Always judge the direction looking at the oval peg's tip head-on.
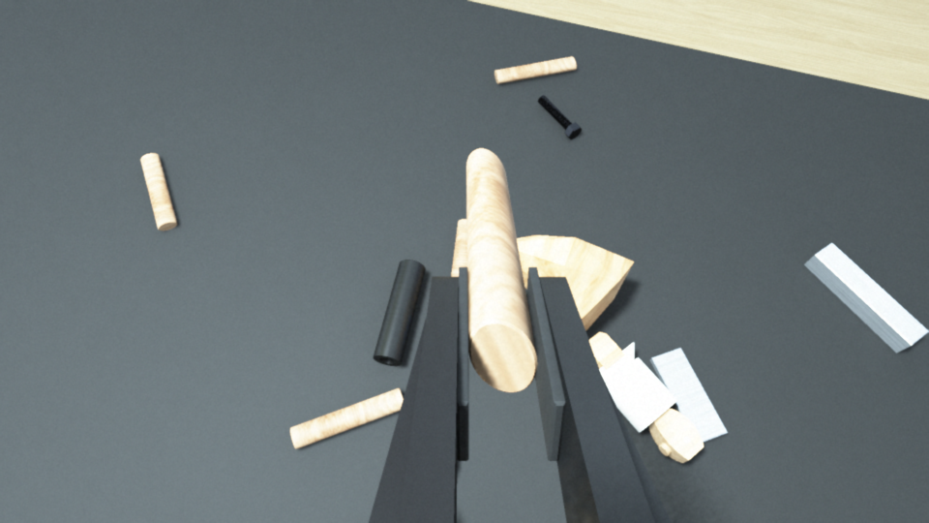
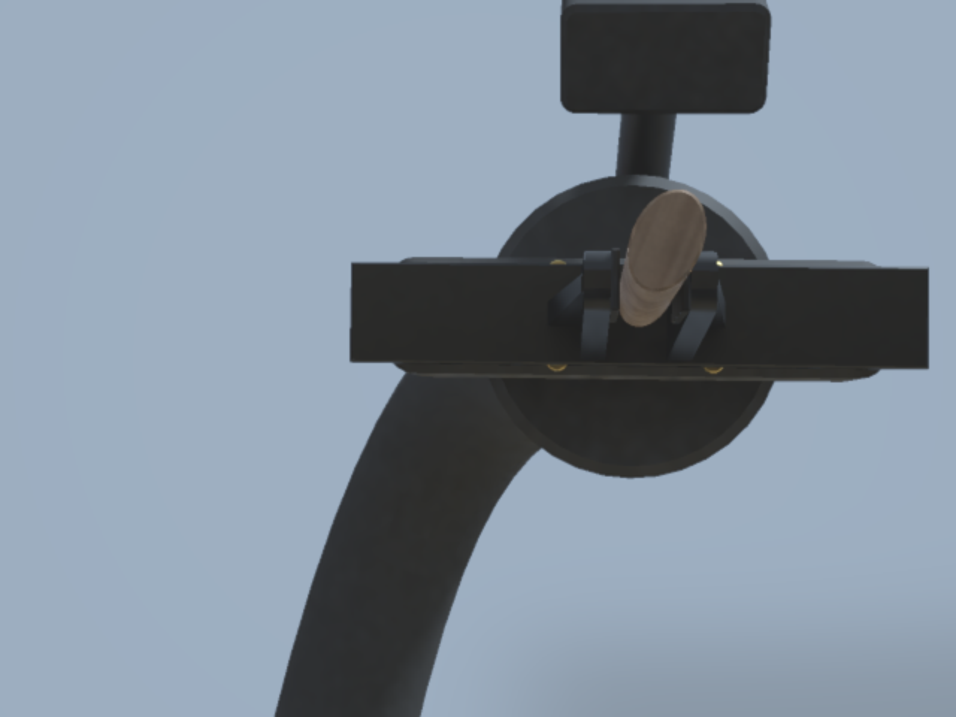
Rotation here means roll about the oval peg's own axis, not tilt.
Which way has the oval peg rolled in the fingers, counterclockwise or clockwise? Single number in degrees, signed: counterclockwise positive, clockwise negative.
-22.2

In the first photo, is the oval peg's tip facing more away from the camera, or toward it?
away
